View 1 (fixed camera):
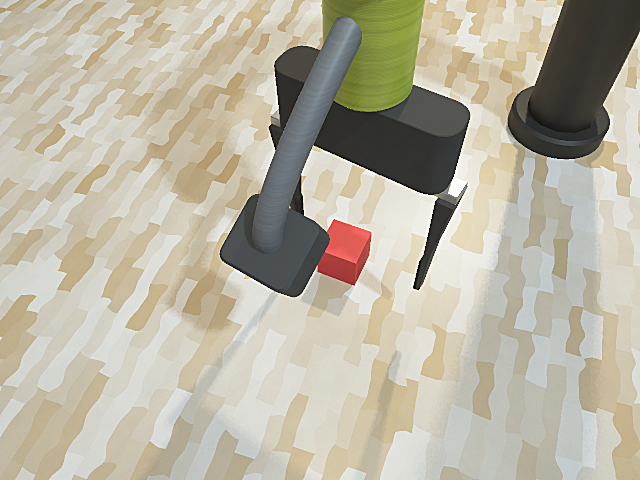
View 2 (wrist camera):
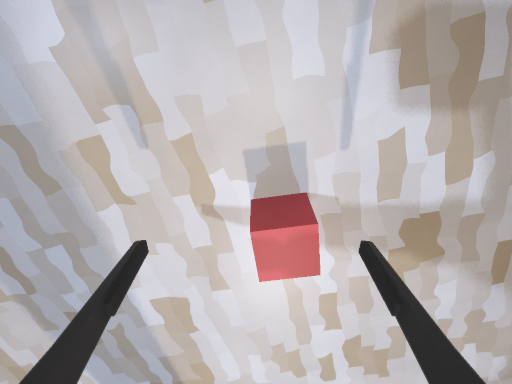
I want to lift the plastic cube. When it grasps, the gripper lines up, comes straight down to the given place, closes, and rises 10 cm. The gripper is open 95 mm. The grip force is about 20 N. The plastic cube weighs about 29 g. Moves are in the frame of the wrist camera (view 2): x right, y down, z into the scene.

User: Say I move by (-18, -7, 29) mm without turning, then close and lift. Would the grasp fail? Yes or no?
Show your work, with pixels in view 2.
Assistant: Open fingertips: (135, 222) and (306, 222)
Their height above the table: 9 mm
Way in: a finger hits the plastic cube at (318, 243).
Answer: Yes
